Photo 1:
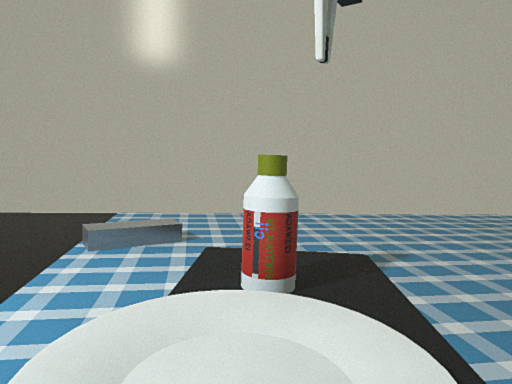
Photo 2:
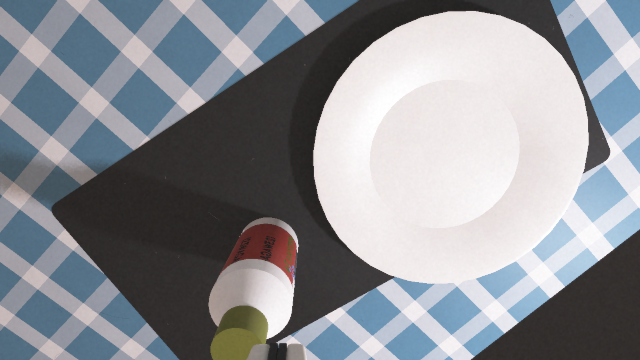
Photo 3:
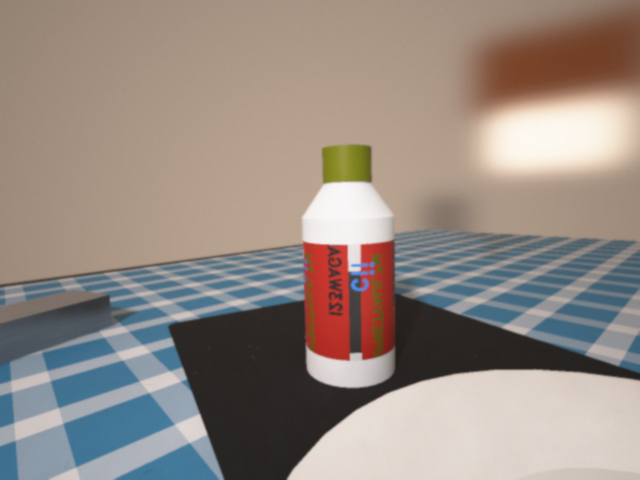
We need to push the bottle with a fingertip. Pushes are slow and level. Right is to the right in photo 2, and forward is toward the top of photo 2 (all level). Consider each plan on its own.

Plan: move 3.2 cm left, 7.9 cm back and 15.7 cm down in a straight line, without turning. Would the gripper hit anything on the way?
Yes

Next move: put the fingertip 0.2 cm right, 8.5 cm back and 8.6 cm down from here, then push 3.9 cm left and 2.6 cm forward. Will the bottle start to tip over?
Yes

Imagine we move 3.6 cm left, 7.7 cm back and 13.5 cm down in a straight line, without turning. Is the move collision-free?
No.
